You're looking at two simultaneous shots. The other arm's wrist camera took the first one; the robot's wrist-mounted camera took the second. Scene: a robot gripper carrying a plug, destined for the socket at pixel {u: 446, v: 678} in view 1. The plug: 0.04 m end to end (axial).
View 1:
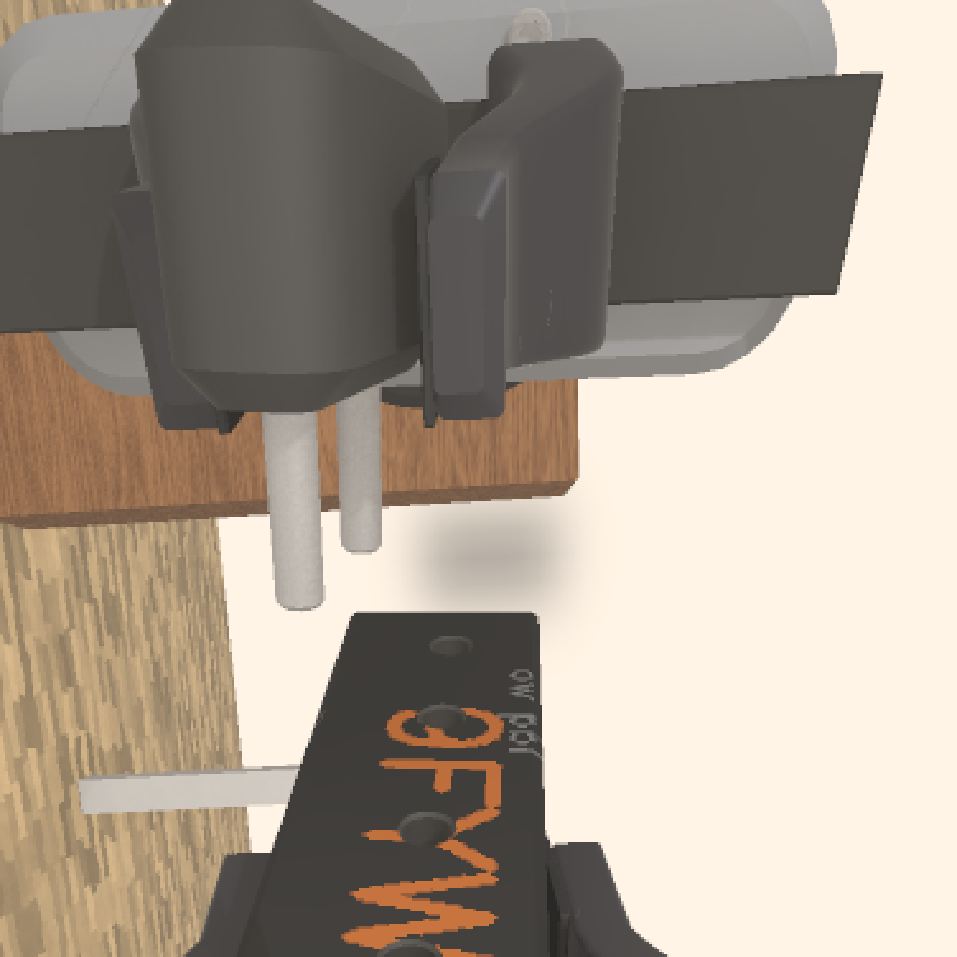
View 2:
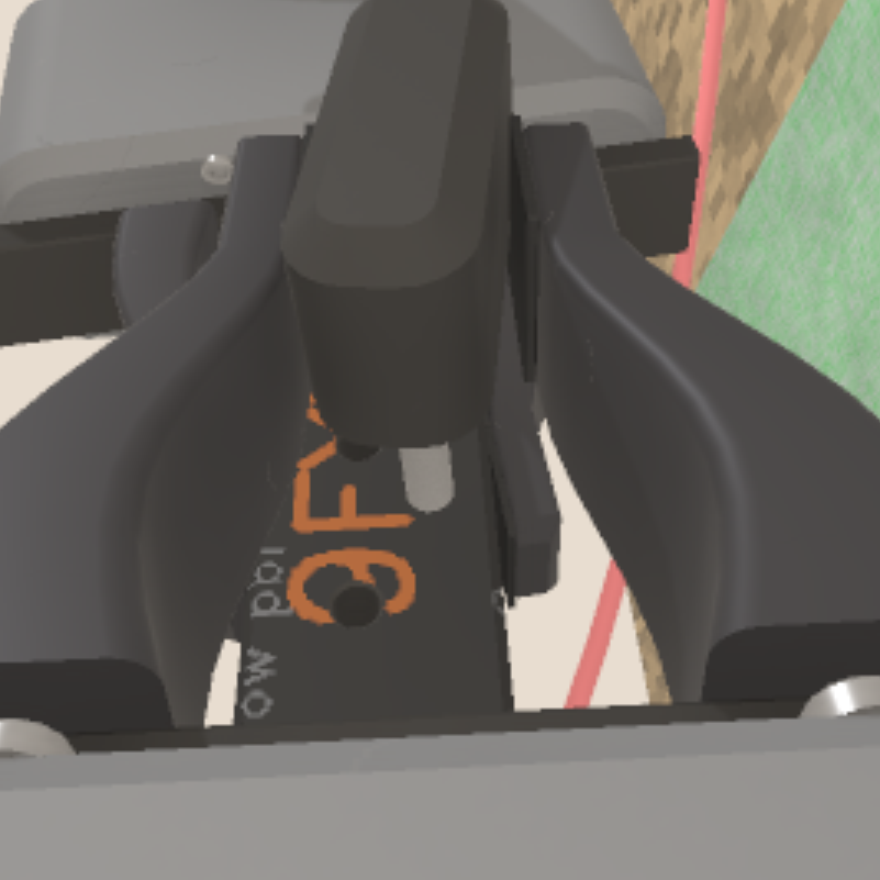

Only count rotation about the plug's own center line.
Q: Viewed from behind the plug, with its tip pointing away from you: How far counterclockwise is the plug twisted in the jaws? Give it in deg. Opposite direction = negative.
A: -9
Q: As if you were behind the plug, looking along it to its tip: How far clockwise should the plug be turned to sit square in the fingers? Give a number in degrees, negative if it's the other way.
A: -9
